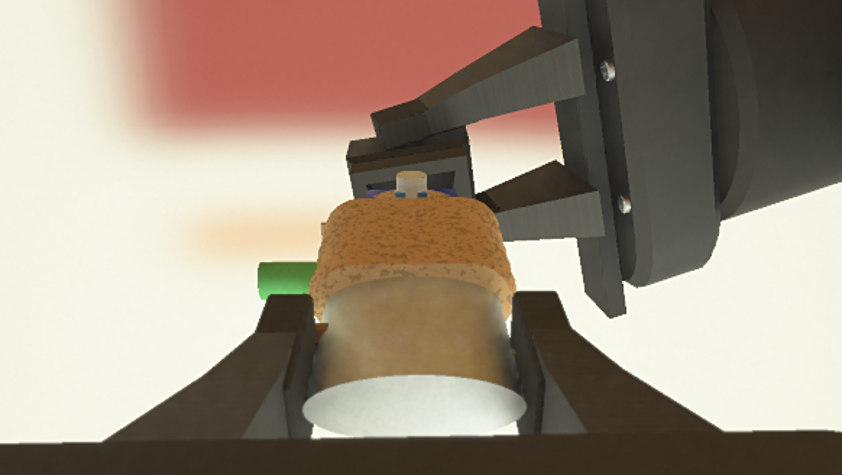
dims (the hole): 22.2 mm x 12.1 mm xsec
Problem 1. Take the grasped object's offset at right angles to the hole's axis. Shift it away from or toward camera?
Away

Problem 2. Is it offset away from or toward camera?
Toward

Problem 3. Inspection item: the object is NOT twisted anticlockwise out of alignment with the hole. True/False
True

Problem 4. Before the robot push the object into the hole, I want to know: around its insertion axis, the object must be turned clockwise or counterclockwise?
Counterclockwise

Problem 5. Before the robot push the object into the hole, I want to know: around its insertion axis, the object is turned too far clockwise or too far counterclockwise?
Too far clockwise
